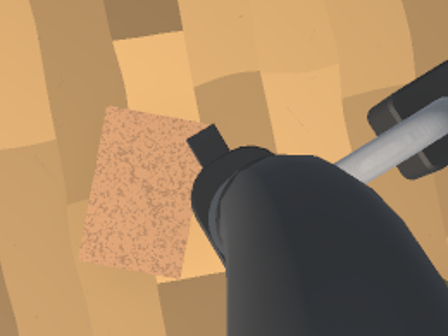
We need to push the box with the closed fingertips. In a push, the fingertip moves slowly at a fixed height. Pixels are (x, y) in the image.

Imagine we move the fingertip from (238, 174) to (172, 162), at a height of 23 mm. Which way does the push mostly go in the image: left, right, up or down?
left

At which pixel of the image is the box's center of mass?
(147, 195)

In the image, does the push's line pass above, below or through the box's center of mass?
Above it

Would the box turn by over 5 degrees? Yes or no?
Yes
